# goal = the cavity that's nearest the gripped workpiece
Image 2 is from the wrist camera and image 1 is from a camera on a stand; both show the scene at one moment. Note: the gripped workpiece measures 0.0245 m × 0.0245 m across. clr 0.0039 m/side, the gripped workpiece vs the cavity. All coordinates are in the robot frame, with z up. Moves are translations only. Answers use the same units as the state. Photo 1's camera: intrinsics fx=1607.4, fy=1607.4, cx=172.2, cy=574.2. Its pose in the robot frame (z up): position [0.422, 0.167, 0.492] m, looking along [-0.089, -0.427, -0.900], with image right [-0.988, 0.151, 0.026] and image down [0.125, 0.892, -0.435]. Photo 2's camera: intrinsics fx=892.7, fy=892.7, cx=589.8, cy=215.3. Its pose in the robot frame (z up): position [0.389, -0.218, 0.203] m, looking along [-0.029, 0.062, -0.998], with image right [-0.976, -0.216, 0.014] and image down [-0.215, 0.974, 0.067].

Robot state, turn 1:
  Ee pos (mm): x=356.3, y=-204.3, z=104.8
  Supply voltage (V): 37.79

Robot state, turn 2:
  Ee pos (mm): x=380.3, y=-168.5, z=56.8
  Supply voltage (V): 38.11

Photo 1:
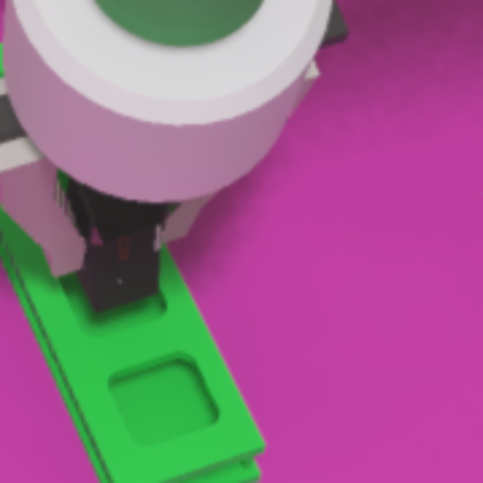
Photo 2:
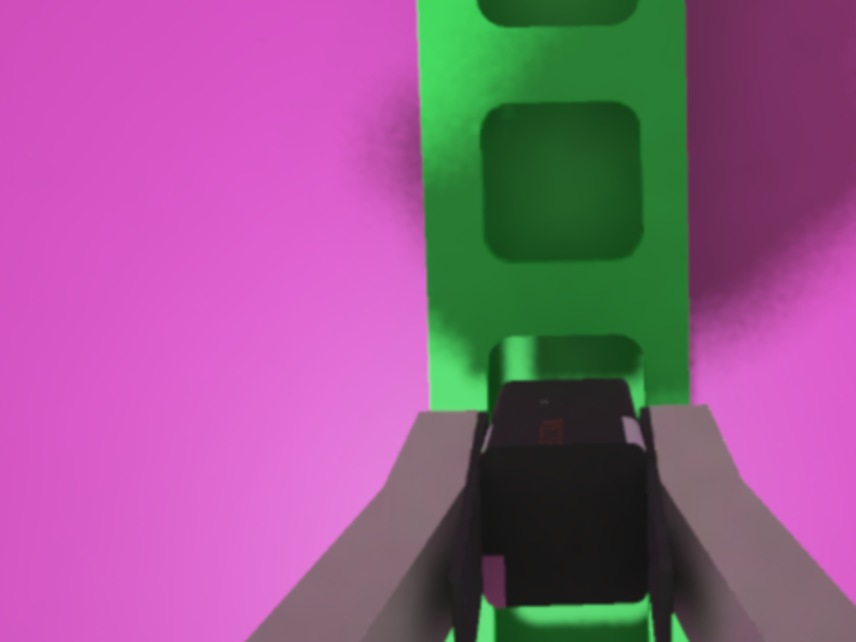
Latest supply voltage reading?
38.11 V
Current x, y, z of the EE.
x=380.3, y=-168.5, z=56.8
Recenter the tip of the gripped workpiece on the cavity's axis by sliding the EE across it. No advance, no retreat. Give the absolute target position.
x=380.7, y=-170.4, z=56.8
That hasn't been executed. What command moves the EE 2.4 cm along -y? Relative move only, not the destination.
x=0.0, y=-24.0, z=0.0
